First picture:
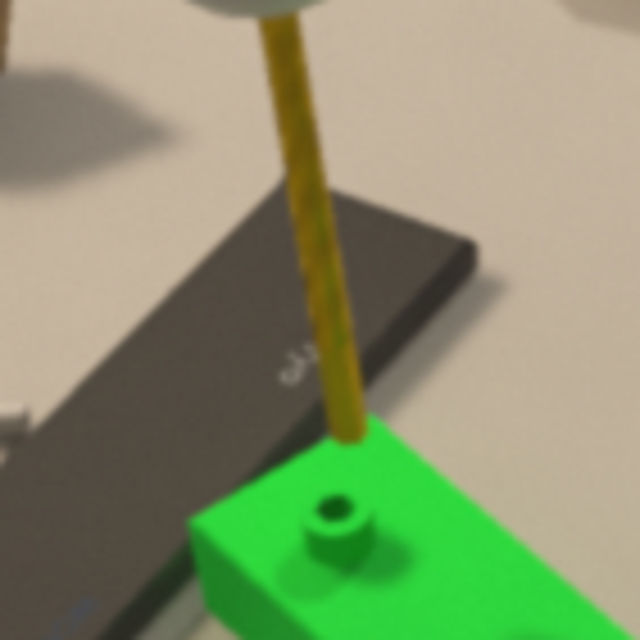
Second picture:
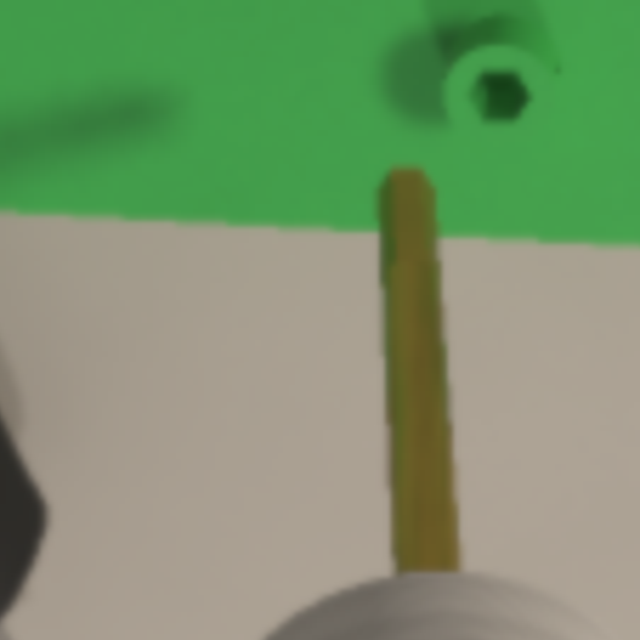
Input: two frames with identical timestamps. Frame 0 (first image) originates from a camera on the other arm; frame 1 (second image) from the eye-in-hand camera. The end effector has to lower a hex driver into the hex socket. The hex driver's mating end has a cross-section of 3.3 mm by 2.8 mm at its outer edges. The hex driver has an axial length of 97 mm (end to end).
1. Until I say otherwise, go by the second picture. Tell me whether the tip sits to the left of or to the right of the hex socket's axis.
Left
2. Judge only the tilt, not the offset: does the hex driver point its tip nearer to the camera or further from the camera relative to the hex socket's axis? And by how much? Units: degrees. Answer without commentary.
2° nearer
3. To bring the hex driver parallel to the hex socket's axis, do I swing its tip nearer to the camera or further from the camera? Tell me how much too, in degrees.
2° further
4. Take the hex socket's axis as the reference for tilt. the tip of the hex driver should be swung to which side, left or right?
right
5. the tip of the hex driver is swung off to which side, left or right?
left
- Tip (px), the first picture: (350, 437)
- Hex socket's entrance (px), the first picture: (335, 508)
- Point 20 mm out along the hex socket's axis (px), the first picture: (309, 335)
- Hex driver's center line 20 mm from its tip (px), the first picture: (315, 233)
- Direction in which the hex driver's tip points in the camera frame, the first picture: [0.13, 0.71, 0.69]
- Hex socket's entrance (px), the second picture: (499, 96)
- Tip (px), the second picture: (405, 186)
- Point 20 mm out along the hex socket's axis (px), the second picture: (470, 267)
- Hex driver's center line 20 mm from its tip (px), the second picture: (417, 395)
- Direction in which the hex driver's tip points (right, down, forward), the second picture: [0.01, -0.65, 0.76]
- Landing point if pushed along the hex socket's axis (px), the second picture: (425, 92)
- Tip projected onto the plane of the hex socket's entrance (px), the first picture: (364, 534)
